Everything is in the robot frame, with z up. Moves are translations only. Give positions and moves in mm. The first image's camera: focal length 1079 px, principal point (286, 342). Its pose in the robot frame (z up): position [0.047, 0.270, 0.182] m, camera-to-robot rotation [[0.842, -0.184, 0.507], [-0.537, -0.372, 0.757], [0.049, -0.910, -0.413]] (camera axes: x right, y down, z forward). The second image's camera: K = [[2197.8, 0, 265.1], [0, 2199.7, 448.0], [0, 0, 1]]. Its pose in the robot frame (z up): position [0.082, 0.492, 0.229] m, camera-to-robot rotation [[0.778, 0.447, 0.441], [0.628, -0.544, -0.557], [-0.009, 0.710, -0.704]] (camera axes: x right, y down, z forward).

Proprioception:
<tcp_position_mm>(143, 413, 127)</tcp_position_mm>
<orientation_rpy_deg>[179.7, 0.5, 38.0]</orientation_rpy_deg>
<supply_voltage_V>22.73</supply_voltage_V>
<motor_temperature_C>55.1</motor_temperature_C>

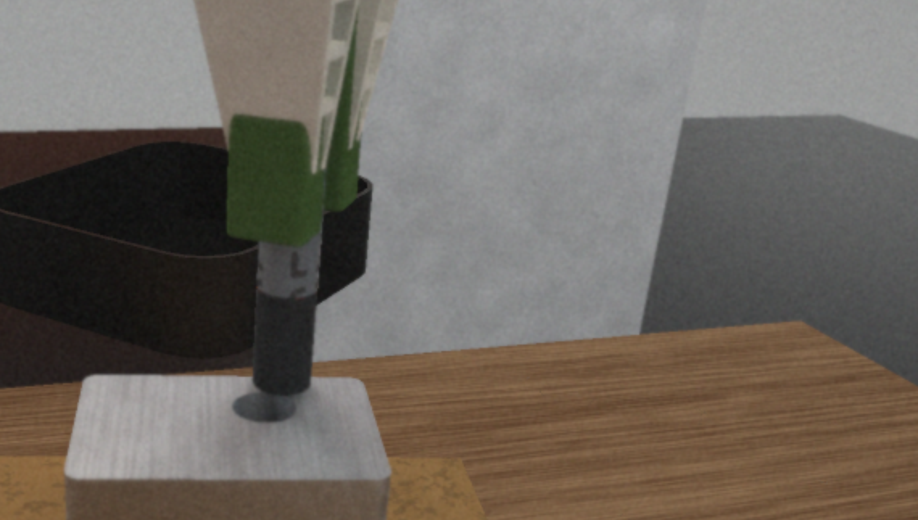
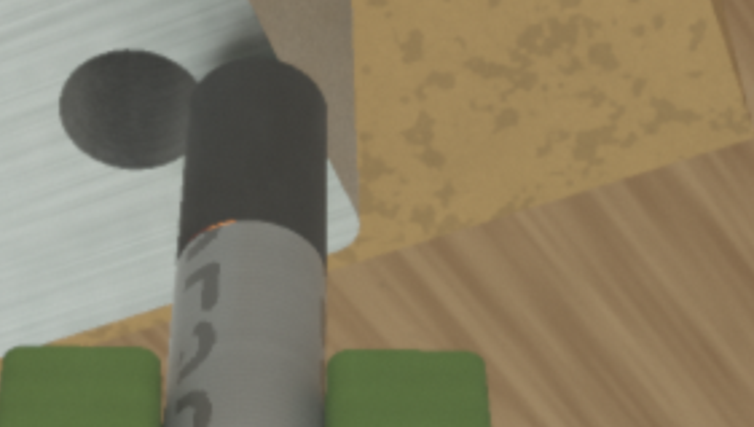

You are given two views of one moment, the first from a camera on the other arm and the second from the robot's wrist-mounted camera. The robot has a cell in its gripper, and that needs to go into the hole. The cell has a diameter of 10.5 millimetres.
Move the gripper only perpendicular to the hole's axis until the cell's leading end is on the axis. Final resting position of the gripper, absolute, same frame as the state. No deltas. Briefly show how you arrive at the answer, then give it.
Now at (143, 413, 127)
Move by (-7, -6, 0)
x: 143 - 7 = 136
y: 413 - 6 = 407
z: 127 + 0 = 127
So: (136, 407, 127)

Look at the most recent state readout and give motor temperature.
55.1 C

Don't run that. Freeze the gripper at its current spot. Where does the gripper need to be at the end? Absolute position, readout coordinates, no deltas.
(143, 413, 127)
